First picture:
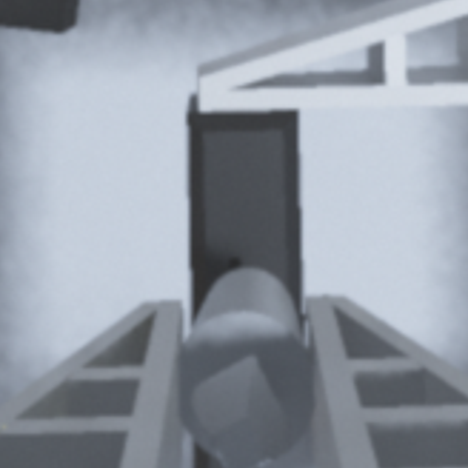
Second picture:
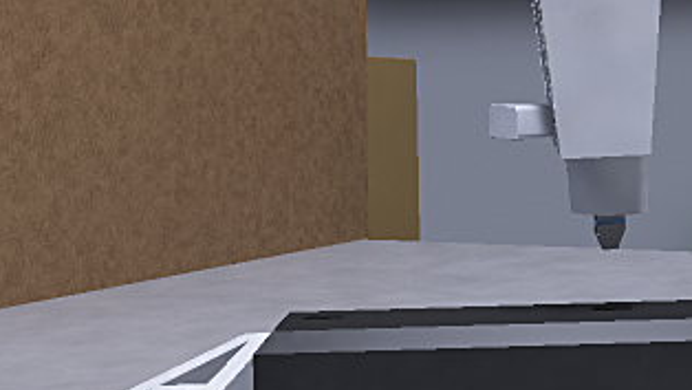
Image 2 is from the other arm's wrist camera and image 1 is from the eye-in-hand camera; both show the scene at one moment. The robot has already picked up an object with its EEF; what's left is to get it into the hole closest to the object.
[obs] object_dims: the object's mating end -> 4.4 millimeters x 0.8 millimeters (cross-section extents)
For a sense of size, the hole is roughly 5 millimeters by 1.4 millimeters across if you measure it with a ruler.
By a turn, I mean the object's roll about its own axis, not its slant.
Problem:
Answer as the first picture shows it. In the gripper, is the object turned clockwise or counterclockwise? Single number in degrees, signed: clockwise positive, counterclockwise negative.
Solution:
-27
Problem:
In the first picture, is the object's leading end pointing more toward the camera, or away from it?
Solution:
Away
